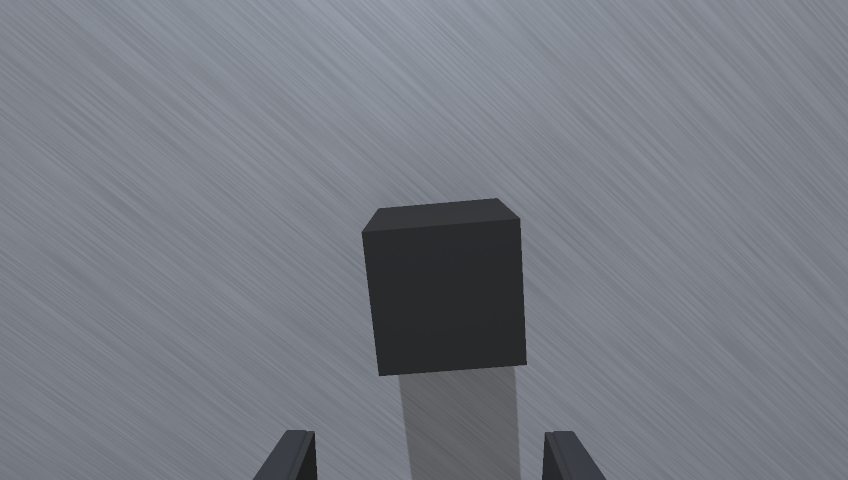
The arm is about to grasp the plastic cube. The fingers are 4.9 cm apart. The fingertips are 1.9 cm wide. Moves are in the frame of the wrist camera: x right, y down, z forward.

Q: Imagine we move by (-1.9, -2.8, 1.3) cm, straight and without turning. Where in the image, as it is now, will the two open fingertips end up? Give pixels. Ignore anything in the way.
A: (253, 330) and (452, 330)

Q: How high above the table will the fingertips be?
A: 3.0 cm

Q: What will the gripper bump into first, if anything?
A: The plastic cube
